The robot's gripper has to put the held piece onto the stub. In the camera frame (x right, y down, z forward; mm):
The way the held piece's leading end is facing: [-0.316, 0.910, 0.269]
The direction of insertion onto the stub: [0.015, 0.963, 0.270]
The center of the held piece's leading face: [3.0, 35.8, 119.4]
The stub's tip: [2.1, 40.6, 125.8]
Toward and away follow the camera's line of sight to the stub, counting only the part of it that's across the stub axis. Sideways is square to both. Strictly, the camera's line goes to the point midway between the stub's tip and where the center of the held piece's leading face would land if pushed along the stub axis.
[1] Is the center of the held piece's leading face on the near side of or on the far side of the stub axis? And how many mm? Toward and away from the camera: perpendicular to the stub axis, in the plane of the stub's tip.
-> 5 mm to the near side

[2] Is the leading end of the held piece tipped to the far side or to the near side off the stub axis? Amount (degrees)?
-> 1° to the far side

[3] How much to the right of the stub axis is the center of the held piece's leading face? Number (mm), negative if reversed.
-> 1

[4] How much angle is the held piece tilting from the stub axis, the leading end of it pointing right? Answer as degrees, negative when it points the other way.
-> -19
